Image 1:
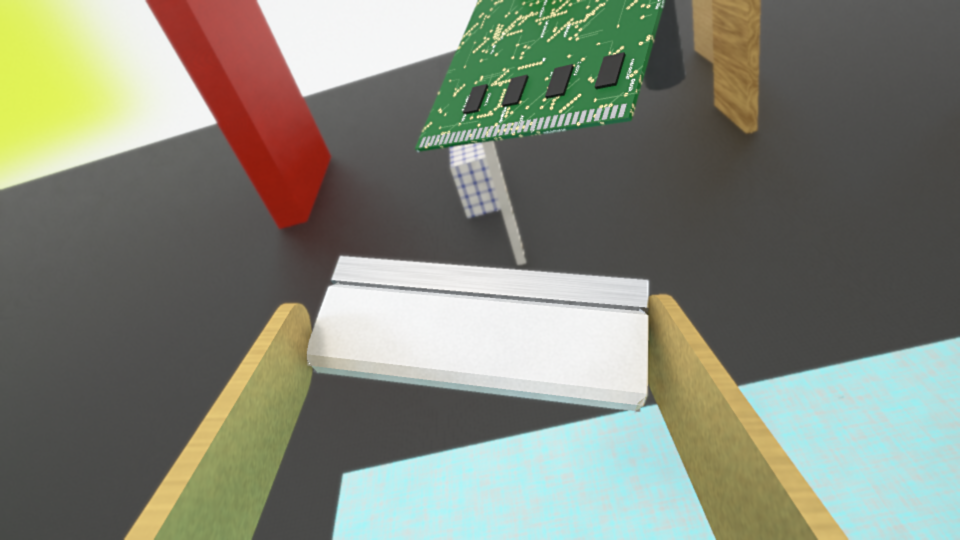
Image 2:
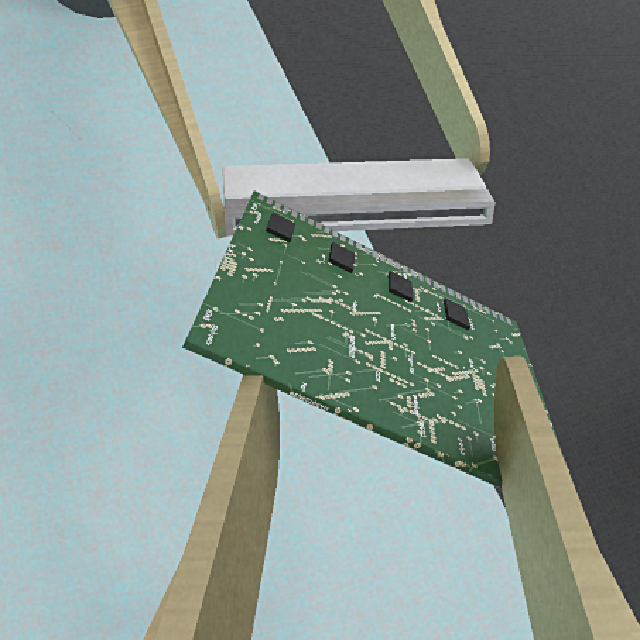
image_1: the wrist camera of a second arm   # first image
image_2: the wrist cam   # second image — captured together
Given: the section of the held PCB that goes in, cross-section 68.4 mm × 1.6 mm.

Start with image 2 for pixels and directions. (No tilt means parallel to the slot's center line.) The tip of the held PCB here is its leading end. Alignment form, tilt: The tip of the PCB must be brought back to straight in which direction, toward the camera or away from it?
The tip must be brought back 13° toward the camera.
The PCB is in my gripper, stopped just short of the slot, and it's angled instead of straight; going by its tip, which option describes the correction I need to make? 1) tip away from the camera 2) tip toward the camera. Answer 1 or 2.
2
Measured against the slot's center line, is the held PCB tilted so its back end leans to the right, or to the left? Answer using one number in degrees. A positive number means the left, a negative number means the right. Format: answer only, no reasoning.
6
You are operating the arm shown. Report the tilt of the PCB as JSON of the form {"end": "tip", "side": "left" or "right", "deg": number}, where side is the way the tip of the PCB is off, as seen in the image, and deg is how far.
{"end": "tip", "side": "right", "deg": 6}
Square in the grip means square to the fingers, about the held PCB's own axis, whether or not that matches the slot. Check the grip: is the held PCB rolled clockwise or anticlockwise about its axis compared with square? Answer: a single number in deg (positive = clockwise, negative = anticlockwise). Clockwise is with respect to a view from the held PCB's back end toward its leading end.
30
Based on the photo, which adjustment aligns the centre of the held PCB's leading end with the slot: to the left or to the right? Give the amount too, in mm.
3 mm left
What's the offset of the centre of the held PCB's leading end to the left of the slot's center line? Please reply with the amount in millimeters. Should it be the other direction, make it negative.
-3
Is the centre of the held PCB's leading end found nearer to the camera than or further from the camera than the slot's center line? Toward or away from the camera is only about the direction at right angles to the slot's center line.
Nearer
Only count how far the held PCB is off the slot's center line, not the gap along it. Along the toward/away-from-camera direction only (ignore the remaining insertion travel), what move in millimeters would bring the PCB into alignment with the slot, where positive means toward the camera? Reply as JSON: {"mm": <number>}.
{"mm": -10}
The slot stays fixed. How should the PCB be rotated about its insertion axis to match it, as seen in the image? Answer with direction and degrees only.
counterclockwise 27 degrees
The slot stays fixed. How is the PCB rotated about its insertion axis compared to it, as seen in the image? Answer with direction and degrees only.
clockwise 27 degrees
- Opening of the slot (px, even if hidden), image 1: (487, 275)
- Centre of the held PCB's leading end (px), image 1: (506, 137)
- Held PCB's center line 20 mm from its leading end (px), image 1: (528, 77)
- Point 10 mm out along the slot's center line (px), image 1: (493, 242)
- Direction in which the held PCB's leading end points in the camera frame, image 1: [-0.31, 0.90, -0.32]
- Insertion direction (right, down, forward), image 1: [-0.17, 0.84, -0.52]
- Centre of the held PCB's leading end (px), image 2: (389, 261)
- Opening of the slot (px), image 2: (363, 218)
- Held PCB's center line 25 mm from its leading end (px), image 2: (391, 308)
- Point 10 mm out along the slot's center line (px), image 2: (369, 237)
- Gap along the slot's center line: 37 mm
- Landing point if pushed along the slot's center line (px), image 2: (364, 185)
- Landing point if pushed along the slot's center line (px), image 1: (483, 252)
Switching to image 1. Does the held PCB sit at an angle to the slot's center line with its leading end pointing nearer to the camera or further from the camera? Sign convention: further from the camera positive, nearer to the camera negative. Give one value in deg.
13
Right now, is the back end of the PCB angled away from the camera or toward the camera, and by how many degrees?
Toward the camera, 13 degrees
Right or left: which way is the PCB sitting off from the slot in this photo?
left
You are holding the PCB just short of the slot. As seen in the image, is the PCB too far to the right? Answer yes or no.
No
